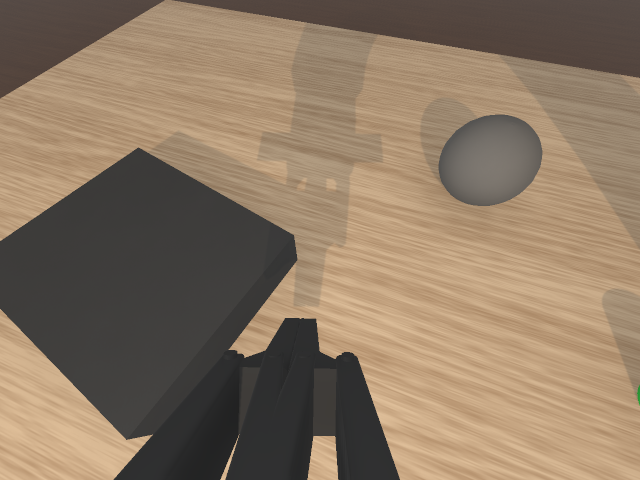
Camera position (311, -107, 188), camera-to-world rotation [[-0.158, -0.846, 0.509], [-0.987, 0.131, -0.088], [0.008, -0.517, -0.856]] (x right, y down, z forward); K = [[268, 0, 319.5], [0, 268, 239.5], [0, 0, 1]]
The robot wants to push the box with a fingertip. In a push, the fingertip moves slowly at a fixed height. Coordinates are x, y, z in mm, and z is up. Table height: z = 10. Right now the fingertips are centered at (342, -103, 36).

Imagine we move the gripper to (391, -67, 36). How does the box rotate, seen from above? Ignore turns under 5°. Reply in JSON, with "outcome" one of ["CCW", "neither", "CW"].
{"outcome": "CCW"}

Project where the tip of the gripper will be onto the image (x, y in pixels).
(234, 266)
